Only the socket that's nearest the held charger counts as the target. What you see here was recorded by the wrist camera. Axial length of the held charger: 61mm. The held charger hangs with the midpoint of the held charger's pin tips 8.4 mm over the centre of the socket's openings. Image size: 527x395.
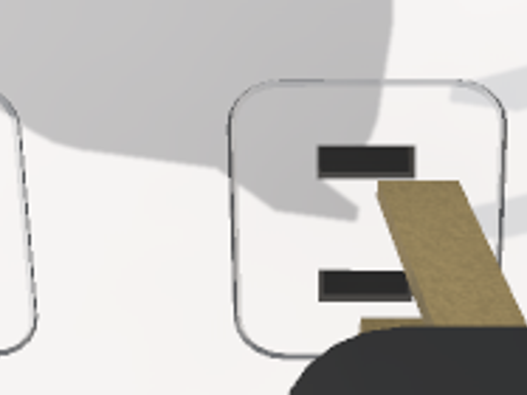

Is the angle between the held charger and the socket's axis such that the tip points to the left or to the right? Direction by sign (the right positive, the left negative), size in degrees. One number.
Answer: -8.4

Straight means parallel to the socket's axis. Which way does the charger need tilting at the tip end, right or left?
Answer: Right

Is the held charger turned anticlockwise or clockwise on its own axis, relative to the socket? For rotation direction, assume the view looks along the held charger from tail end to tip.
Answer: Clockwise

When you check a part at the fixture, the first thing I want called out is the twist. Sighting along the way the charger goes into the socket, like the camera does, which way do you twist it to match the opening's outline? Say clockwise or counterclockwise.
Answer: counterclockwise

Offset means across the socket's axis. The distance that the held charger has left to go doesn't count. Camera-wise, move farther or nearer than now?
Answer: Farther
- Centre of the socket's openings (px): (366, 225)
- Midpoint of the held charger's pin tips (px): (406, 254)
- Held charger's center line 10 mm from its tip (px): (442, 348)
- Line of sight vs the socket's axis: 38.8°
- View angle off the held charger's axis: 41.1°
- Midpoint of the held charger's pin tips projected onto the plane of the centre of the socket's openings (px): (395, 186)
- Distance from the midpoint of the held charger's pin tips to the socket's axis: 4.6 mm
